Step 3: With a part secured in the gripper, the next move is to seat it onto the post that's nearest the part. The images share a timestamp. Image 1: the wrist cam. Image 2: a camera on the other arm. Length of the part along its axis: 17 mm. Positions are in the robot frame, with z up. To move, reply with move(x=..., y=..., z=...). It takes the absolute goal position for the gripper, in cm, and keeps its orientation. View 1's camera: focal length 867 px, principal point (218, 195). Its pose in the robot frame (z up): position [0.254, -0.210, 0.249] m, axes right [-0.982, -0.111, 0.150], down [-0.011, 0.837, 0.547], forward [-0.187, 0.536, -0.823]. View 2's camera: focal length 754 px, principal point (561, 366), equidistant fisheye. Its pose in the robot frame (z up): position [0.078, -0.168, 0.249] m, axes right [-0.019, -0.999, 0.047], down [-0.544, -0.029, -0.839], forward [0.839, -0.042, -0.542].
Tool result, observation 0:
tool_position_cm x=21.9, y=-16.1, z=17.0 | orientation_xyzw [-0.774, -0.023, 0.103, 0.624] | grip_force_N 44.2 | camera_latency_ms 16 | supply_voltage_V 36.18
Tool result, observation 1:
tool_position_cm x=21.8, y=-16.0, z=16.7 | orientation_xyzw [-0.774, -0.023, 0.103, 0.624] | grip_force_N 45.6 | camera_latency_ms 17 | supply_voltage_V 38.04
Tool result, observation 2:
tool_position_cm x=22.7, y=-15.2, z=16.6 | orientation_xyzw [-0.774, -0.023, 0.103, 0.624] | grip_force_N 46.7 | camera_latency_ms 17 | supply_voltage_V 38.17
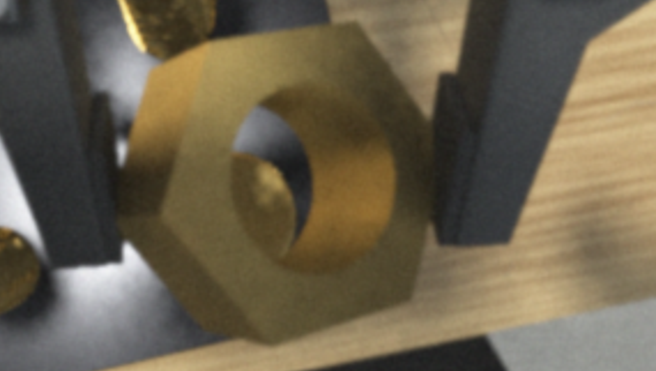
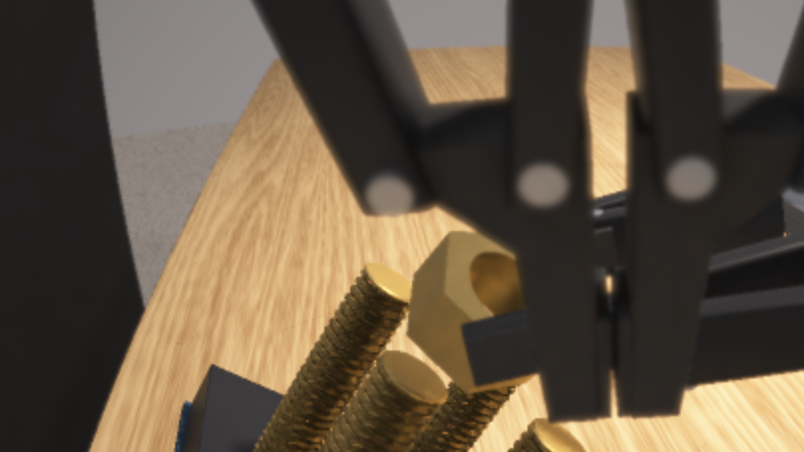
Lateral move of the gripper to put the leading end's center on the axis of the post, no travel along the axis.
move(x=22.8, y=-14.9, z=16.8)
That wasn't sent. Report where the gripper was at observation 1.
x=21.8, y=-16.0, z=16.7
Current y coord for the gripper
-15.2 cm
